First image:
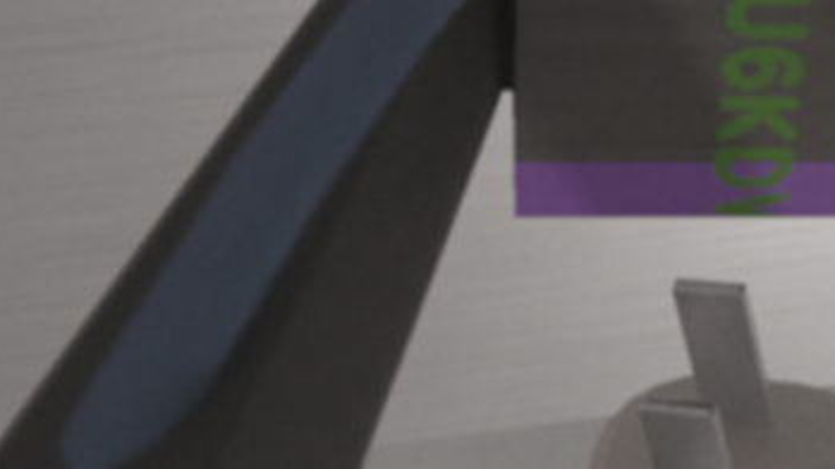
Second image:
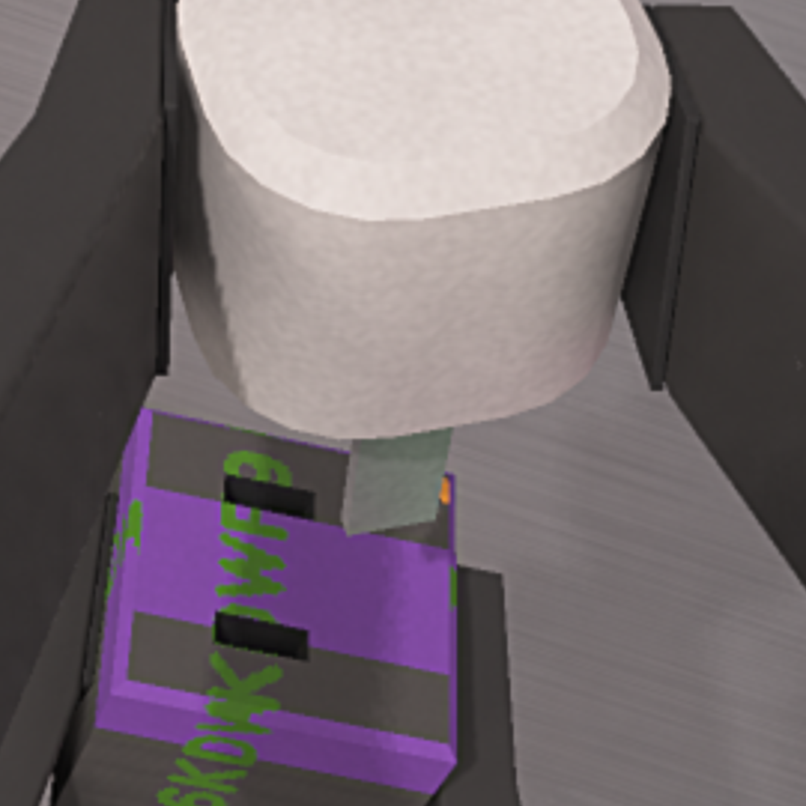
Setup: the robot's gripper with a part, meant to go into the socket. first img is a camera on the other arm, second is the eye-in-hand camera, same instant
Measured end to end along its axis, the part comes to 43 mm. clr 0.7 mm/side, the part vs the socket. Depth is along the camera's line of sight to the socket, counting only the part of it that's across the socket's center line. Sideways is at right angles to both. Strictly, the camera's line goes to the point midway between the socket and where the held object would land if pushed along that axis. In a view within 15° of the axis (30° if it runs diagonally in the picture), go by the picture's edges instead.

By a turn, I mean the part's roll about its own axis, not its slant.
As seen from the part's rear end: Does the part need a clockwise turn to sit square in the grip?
Yes
